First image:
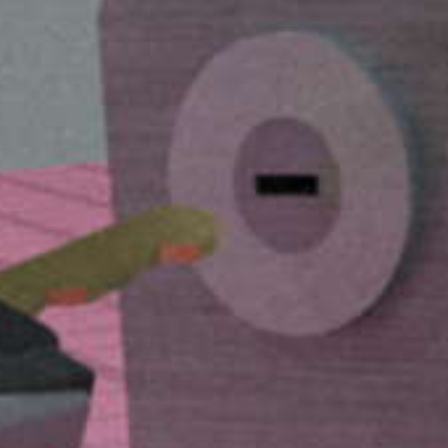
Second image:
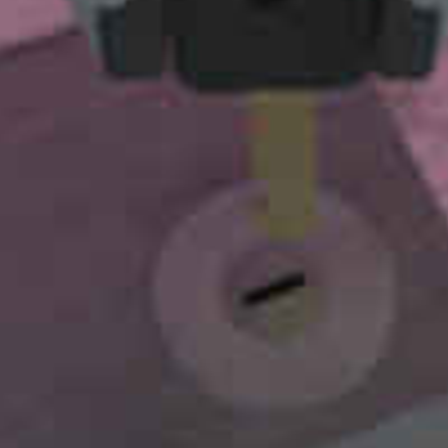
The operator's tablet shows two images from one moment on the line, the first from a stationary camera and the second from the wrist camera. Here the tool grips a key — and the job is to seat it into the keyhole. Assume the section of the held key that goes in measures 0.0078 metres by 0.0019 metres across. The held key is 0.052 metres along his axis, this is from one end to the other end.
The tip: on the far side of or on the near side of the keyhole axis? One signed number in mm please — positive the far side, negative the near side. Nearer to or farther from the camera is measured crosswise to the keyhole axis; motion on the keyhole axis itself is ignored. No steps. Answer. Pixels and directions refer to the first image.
3
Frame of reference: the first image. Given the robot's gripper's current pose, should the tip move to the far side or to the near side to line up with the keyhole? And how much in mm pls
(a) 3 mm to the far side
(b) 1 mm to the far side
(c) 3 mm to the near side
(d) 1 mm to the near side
c
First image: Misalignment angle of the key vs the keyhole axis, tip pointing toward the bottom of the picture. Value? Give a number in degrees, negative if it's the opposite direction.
-8
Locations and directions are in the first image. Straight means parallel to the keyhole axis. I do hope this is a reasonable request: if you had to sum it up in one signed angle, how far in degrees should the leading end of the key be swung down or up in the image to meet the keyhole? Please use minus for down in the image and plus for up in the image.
-8°
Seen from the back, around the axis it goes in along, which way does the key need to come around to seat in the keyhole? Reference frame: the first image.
Counterclockwise
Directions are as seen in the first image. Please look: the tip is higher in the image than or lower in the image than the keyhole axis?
Lower
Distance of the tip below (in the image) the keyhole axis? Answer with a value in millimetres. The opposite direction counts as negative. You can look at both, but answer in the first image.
2
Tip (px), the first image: (207, 221)
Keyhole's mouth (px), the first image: (286, 184)
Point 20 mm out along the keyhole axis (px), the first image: (158, 208)
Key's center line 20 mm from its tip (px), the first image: (77, 275)
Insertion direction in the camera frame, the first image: [0.58, -0.11, 0.81]
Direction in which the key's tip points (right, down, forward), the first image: [0.56, -0.24, 0.79]
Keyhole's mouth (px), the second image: (274, 289)
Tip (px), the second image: (288, 234)
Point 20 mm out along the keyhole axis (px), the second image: (275, 226)
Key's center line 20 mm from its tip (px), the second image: (280, 144)
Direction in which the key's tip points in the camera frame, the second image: [0.06, 0.58, 0.82]
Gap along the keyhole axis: 9 mm
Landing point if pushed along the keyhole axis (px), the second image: (287, 263)
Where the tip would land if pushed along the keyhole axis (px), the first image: (265, 210)
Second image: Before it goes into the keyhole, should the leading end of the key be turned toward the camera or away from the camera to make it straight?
away
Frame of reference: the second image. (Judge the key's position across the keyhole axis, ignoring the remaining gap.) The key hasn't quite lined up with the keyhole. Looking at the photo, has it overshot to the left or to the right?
It has overshot to the right.
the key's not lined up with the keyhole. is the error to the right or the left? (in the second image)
to the right
